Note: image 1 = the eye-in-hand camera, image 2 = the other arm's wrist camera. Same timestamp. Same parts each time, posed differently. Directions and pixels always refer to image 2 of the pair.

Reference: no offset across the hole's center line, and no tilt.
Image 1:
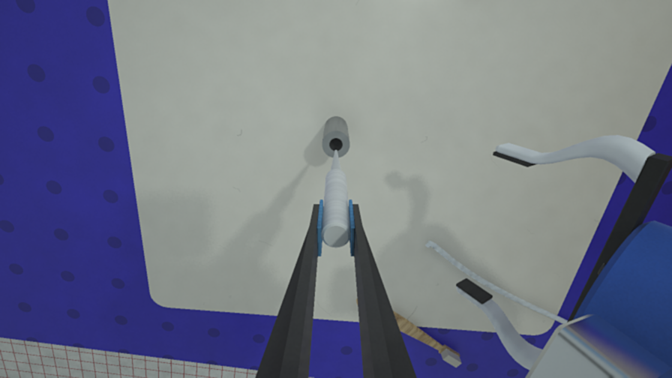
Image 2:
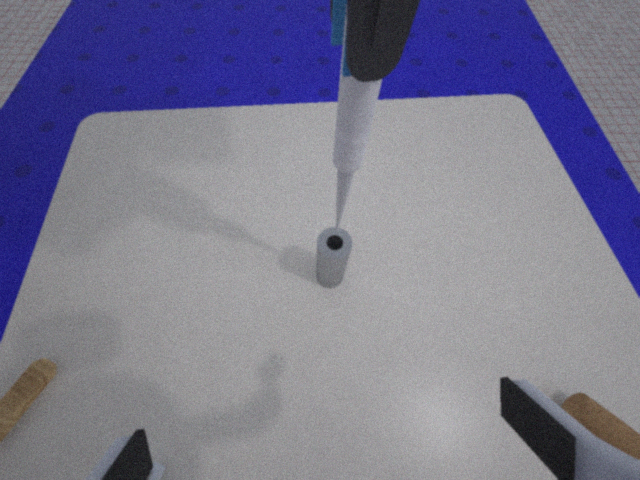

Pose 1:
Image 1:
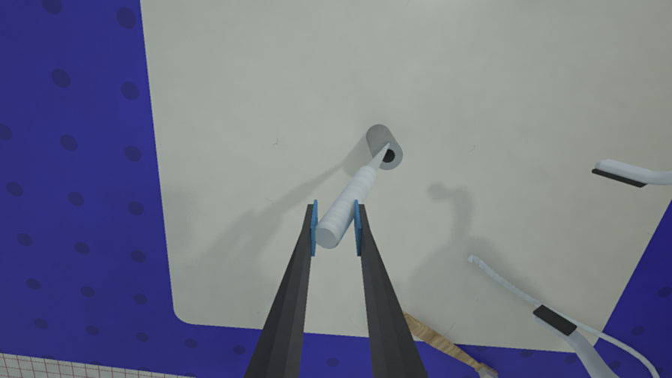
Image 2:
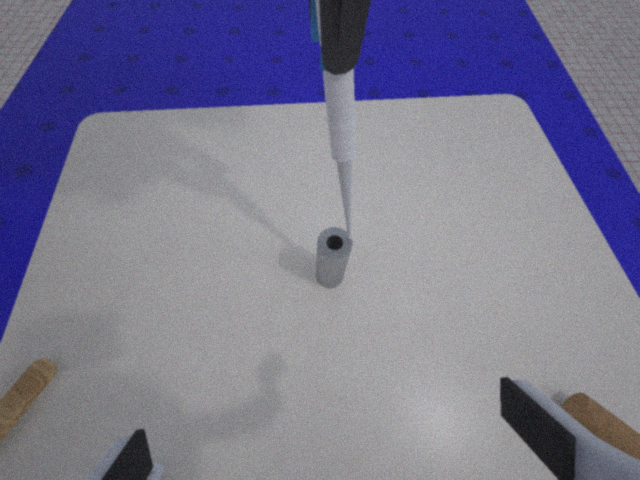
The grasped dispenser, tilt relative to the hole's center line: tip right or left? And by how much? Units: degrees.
right, 12 degrees

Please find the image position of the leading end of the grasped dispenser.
(349, 238)

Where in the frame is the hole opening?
(334, 242)
